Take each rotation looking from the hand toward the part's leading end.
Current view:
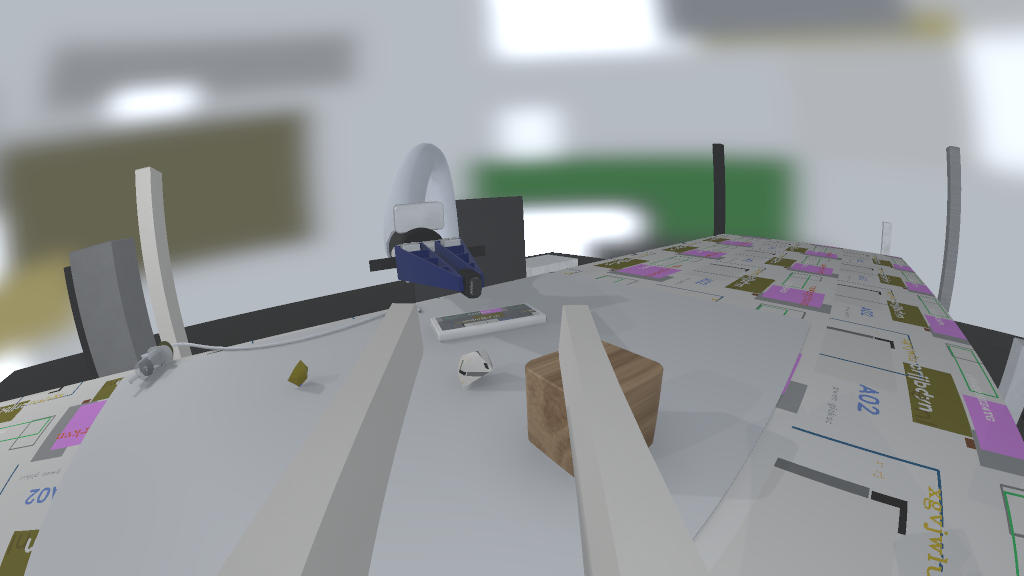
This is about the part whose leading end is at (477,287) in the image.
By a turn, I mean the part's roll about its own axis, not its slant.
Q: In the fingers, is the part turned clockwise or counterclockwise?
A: counterclockwise

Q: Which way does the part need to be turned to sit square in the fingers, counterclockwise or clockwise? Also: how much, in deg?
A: 6.7 deg clockwise
